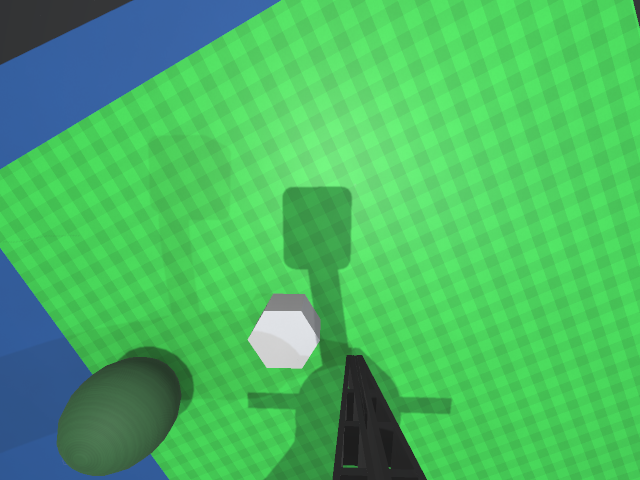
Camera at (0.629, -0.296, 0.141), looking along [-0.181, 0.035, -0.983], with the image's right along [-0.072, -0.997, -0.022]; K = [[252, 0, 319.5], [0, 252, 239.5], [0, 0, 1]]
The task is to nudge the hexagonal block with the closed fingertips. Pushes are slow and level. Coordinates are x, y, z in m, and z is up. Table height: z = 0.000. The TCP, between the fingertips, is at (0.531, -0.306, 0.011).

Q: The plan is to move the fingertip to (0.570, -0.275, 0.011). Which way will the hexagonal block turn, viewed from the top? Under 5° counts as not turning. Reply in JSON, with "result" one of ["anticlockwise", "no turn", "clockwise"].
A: {"result": "anticlockwise"}

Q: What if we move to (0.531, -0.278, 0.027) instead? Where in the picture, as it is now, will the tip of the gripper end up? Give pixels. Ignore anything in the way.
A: (303, 387)

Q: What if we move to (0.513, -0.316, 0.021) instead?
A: (376, 406)

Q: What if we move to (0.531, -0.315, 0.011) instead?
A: (369, 362)

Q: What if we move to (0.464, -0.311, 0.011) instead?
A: (367, 458)

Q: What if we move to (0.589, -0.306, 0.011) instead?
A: (348, 267)

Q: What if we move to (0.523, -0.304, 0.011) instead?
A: (351, 377)
